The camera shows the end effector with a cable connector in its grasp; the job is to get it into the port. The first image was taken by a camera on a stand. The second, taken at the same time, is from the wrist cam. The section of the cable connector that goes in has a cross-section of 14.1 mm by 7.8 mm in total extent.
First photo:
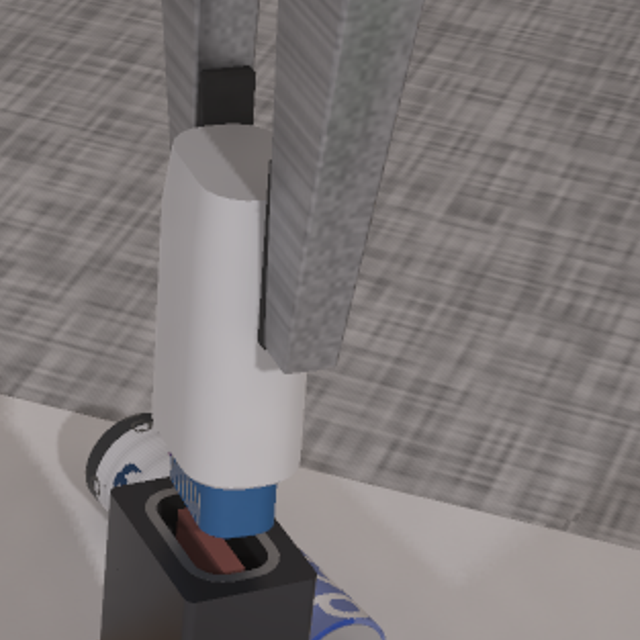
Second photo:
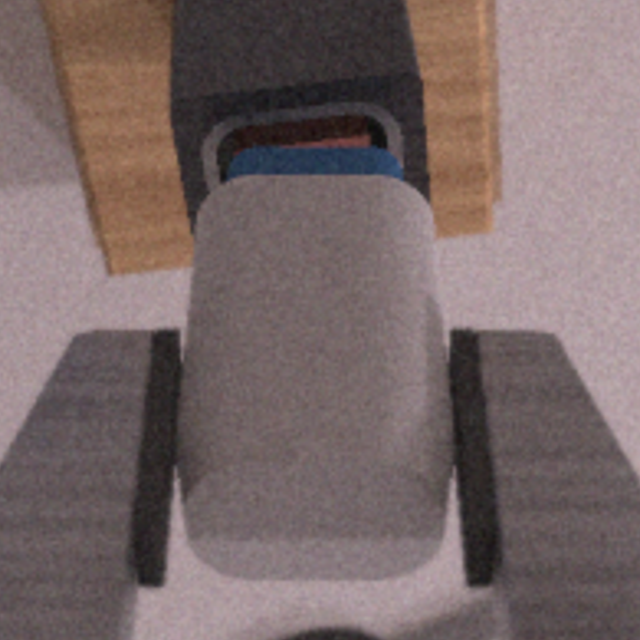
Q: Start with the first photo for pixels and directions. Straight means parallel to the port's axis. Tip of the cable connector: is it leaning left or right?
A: Right.

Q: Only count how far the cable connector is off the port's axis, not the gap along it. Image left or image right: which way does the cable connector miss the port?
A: Image right

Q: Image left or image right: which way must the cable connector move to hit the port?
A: Image left

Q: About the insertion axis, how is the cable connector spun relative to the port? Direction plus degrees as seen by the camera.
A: CW 6°

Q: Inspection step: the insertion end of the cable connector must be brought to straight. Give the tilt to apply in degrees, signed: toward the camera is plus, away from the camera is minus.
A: -3°

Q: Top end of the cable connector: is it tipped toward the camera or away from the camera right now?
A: away

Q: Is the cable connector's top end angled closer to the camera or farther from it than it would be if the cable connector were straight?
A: It's angled farther from the camera.
